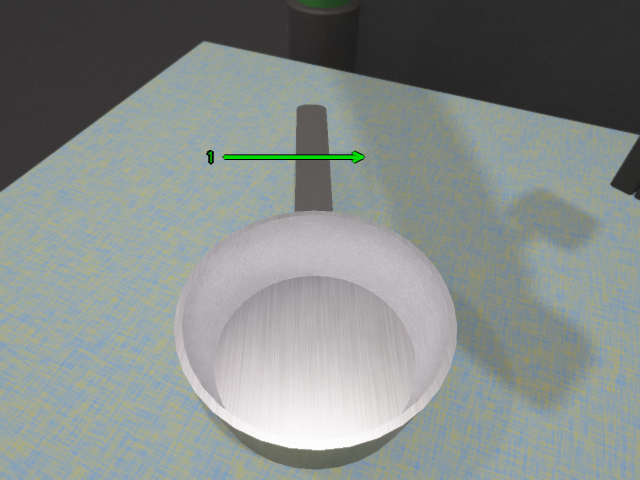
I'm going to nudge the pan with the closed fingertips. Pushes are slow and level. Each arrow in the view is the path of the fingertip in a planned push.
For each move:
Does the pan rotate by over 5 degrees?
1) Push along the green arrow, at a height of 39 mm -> Yes
